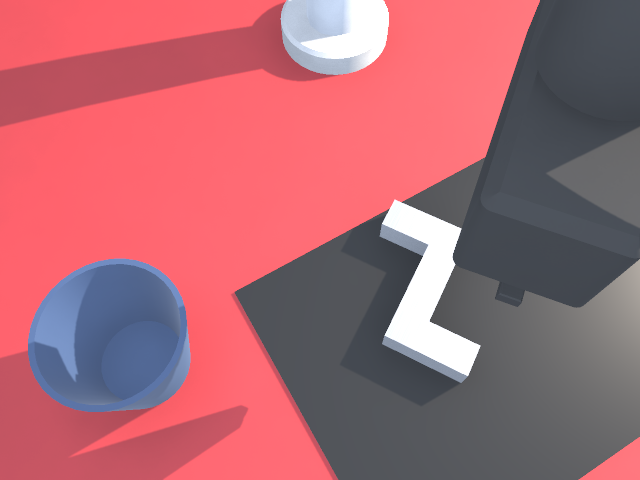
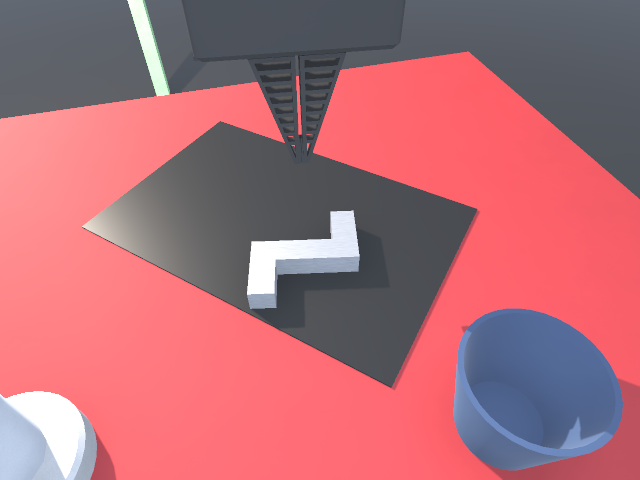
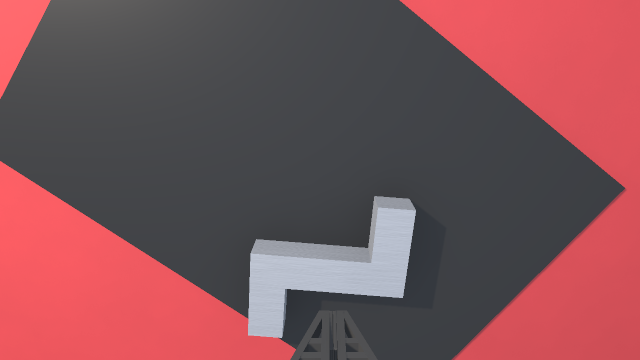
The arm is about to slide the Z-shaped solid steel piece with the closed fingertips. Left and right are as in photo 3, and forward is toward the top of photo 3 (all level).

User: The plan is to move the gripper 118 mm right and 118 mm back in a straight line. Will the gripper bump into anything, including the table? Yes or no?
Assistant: No
